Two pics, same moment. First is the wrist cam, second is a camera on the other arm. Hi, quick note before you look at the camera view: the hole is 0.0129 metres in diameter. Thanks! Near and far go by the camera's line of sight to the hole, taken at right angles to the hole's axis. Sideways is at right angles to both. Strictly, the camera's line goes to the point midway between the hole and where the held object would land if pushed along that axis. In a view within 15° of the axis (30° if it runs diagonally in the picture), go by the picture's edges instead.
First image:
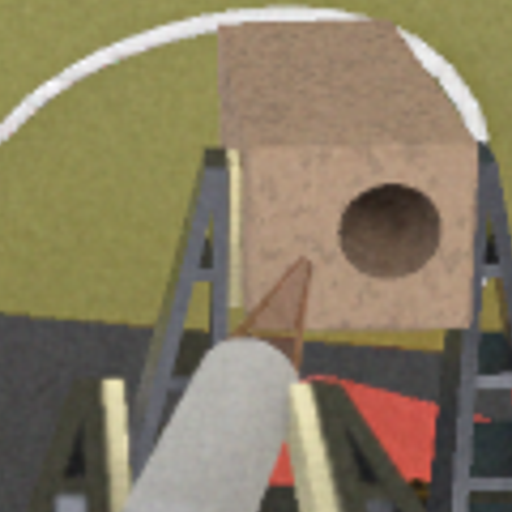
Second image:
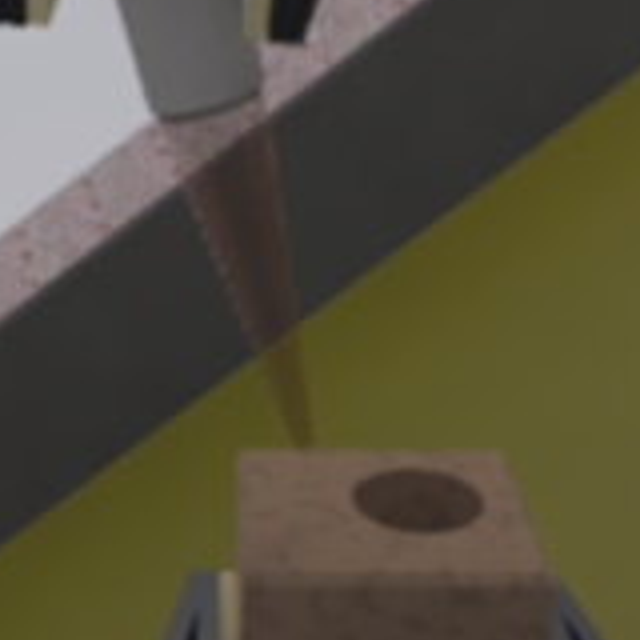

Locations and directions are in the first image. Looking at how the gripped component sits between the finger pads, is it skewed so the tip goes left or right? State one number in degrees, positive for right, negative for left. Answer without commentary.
19

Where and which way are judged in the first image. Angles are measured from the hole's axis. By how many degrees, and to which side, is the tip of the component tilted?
14° to the right

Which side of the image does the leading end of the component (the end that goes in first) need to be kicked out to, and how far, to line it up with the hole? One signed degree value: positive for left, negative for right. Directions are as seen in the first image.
14°

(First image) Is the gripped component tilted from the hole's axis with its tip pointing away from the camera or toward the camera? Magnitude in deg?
away, 6°

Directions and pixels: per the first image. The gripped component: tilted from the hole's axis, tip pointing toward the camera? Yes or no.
no

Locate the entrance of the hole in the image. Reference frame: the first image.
x=389, y=231

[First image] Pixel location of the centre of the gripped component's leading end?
x=304, y=263

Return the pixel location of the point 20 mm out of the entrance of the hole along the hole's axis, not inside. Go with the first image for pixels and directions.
x=418, y=295

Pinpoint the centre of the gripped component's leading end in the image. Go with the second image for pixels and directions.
x=304, y=444

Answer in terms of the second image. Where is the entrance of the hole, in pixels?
x=417, y=499

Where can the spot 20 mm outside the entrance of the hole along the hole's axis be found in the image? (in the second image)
x=431, y=310

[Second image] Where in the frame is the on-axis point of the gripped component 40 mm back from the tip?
x=190, y=36

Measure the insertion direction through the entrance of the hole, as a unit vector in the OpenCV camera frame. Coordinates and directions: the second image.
[0.00, 0.91, 0.41]

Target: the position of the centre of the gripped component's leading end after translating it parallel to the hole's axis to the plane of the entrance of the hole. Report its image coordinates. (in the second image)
x=302, y=506

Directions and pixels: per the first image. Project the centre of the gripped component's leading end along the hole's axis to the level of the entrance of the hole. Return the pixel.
x=298, y=243

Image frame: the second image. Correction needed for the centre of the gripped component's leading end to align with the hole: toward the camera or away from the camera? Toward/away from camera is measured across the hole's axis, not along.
away
